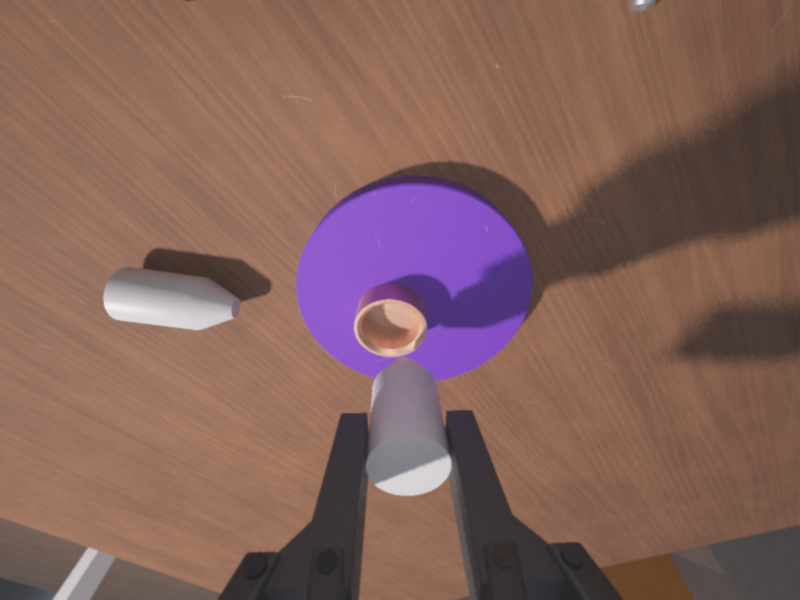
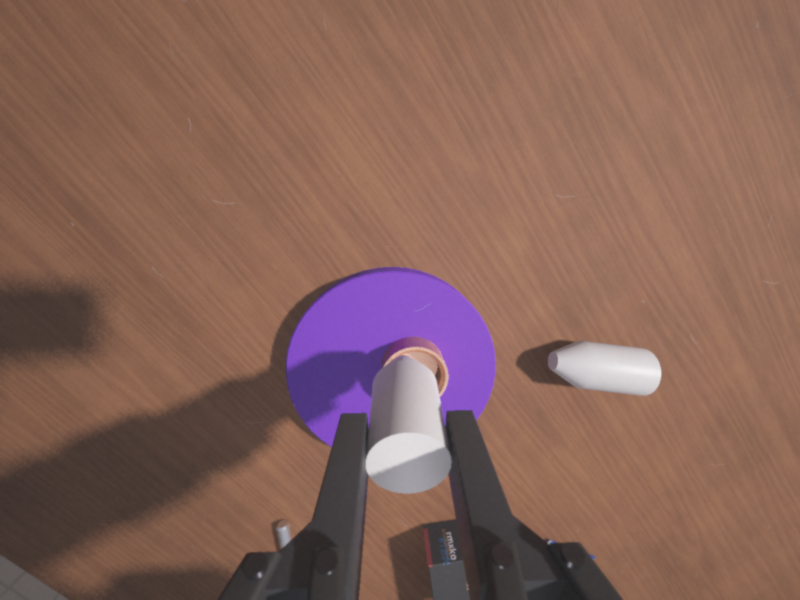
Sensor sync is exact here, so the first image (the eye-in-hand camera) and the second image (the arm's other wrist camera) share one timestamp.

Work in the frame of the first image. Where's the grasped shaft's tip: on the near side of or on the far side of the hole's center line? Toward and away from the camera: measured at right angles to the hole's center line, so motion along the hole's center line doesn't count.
far side

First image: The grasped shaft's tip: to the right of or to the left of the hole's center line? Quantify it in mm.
6.7 mm right

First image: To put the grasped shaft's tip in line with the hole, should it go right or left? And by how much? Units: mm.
6.7 mm left

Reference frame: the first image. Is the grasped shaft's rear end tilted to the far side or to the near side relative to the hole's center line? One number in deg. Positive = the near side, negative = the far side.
9.3

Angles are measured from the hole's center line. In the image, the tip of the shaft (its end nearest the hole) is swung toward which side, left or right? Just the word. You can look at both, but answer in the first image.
left

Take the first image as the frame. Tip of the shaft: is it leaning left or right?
Left.
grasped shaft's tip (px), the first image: [403, 366]
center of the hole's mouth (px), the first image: [390, 330]
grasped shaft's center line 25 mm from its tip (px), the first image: [405, 403]
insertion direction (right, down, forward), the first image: [0.01, -0.55, 0.83]
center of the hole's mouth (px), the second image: [414, 378]
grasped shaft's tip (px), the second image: [403, 364]
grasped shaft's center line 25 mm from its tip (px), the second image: [405, 401]
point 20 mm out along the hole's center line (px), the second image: [419, 400]
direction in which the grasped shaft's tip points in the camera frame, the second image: [-0.02, -0.41, 0.91]
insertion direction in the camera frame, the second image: [-0.05, -0.26, 0.96]
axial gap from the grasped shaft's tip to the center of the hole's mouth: 10.7 mm
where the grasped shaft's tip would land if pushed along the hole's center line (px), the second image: [402, 354]
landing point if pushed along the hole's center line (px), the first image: [403, 351]

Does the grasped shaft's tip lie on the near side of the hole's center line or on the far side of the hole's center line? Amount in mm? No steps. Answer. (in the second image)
14.1 mm to the near side

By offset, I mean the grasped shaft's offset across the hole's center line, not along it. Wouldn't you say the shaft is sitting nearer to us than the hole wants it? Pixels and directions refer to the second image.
Yes
